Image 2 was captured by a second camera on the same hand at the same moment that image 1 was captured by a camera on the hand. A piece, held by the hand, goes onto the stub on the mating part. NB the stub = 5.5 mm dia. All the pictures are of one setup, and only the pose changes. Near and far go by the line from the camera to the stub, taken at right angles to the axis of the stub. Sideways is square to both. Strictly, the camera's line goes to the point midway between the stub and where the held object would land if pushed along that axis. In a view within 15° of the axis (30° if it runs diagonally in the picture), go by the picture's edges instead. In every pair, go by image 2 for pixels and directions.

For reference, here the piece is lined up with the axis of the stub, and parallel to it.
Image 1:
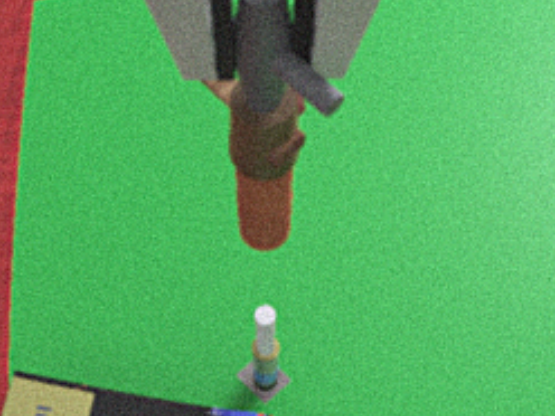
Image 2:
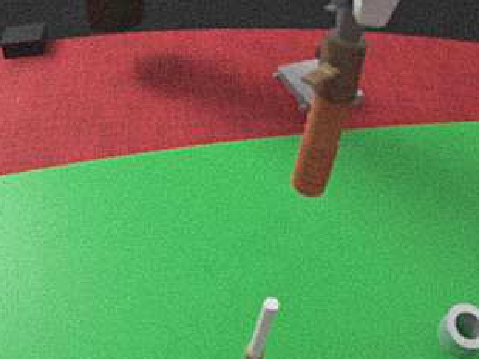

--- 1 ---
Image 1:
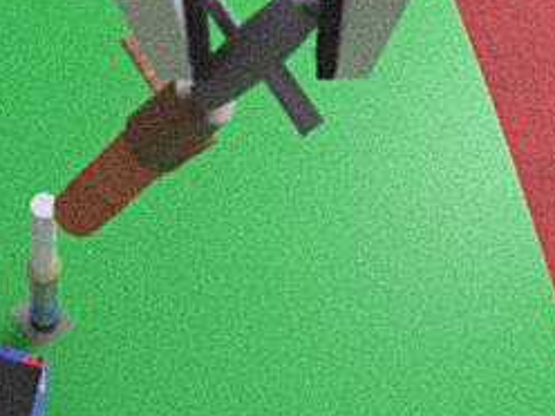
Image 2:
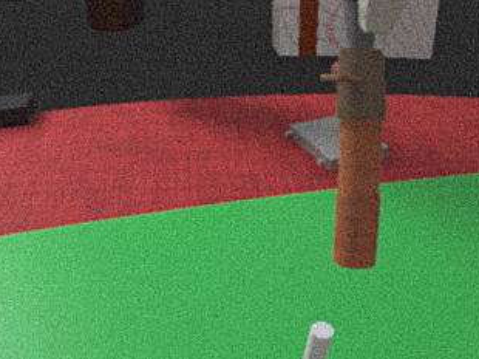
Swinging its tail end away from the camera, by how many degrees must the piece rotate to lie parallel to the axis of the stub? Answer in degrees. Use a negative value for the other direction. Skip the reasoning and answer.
-18
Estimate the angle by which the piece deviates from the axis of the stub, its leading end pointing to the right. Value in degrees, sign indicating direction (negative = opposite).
9
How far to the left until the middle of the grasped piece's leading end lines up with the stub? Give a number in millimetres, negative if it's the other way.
3.1
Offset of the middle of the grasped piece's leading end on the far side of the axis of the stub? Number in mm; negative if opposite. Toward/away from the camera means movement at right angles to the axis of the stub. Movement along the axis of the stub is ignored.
9.5
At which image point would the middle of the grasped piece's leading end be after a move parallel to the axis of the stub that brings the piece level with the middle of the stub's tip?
[341, 308]
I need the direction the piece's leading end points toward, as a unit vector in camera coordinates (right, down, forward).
[0.03, 0.95, 0.31]

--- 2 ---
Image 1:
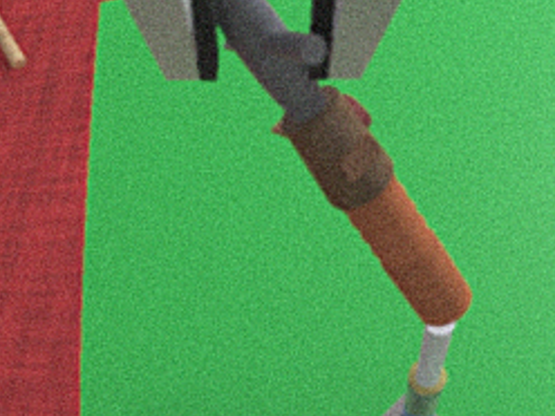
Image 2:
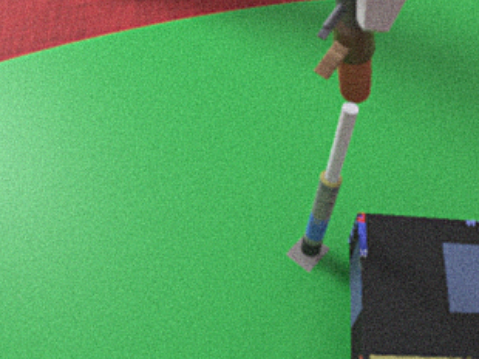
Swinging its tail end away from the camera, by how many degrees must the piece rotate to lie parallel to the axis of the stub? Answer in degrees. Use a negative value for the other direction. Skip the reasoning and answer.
31
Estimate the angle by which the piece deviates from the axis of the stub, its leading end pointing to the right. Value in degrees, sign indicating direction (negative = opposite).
5
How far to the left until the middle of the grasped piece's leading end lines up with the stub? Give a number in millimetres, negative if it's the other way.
-0.1
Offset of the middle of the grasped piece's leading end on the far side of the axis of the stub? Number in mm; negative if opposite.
0.2
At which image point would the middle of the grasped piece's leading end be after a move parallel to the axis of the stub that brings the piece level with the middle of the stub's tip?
[350, 107]
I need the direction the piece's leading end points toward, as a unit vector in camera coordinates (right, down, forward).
[0.36, 0.04, 0.93]

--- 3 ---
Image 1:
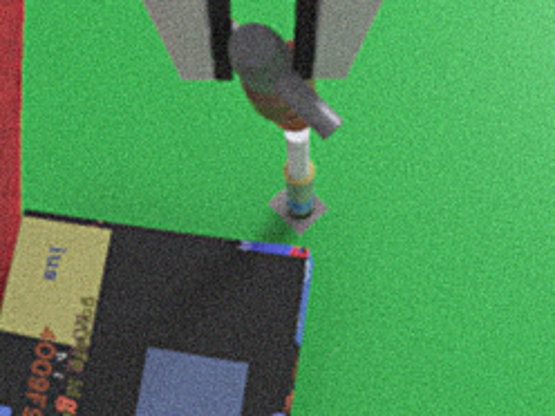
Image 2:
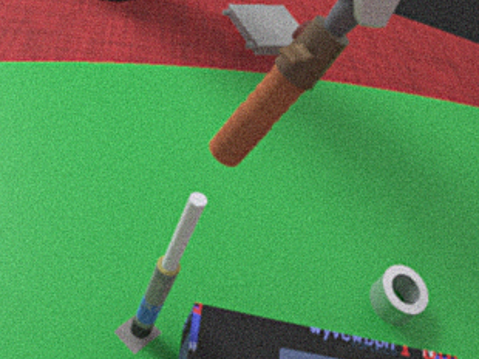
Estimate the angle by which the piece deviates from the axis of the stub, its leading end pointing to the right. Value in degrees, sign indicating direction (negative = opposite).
-13
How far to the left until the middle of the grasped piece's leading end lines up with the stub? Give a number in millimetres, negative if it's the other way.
1.4
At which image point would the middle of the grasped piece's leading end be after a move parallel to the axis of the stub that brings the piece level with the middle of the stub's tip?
[202, 200]
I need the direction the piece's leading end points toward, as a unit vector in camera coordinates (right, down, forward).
[-0.44, 0.46, 0.77]

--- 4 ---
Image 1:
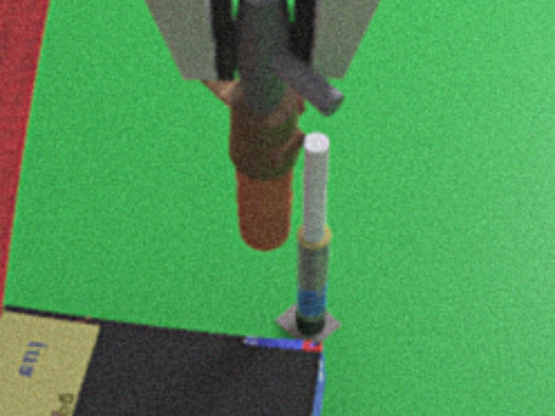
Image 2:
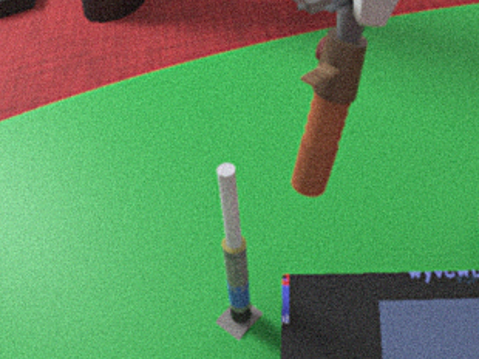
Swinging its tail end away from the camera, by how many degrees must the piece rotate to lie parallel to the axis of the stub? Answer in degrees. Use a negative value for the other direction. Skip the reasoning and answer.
-3
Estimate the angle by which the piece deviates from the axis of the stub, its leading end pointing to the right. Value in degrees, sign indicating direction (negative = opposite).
-10
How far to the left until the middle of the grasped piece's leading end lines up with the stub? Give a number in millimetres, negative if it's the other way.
23.9
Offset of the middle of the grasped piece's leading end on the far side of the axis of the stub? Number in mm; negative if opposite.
-8.1
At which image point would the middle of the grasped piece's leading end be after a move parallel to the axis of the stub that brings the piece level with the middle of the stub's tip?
[308, 187]
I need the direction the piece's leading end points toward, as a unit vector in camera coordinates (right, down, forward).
[0.00, 0.60, 0.80]
